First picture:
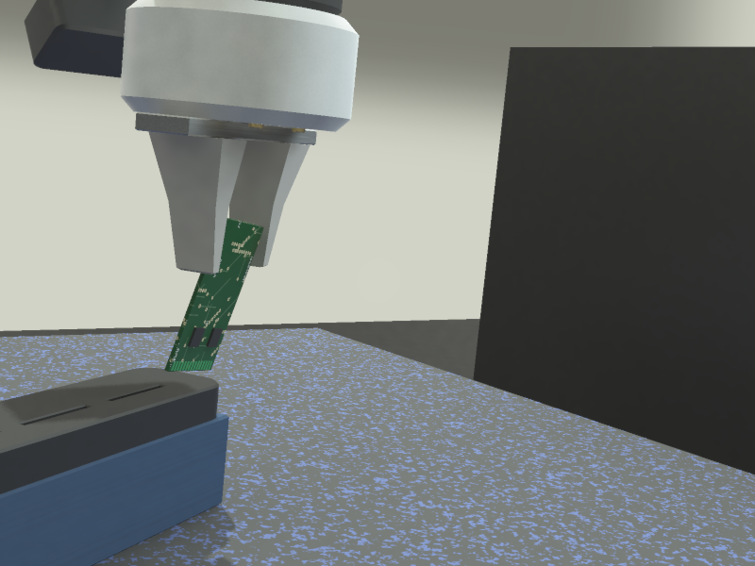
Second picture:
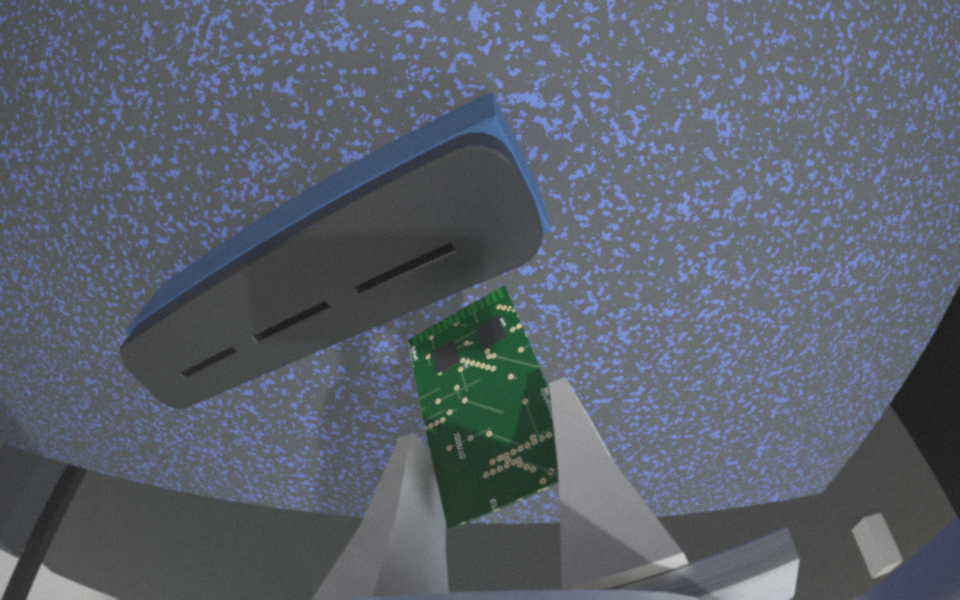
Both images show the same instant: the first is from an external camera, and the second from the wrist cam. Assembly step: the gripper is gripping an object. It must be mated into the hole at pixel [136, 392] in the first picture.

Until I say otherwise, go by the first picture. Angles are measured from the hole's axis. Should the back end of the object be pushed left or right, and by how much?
Left, 15.6°
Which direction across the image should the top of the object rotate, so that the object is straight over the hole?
Left
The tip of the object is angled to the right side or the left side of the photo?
It is angled to the left side.
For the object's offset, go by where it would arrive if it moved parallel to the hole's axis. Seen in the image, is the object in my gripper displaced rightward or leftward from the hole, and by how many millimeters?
Rightward, 18.2 mm
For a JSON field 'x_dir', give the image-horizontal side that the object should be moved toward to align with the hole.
left
